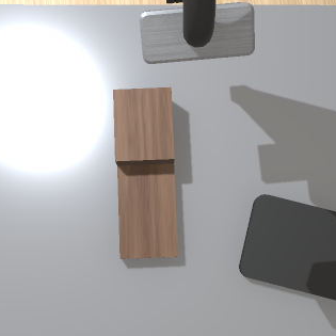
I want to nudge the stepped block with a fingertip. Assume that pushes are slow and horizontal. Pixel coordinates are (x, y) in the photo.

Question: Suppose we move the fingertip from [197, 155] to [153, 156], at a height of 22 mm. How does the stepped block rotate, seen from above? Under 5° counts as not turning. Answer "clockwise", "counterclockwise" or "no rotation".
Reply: no rotation

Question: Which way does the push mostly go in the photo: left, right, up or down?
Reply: left
